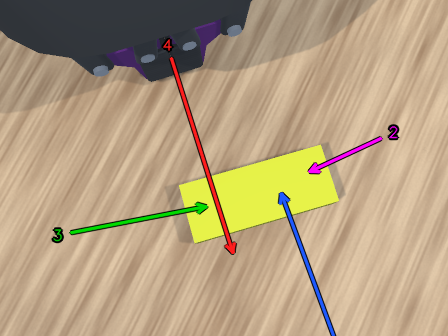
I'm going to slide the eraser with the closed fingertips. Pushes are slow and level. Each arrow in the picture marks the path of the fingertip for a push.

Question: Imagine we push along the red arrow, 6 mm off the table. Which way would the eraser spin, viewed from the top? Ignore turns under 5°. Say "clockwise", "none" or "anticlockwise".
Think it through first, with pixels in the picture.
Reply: The push goes from (171, 58) to (232, 252).
In the picture, it goes mostly down.
The center of mass is at (258, 194).
The push's line passes left of the center of mass.
Pushing down, left of the center of mass, turns it counterclockwise.
Answer: anticlockwise
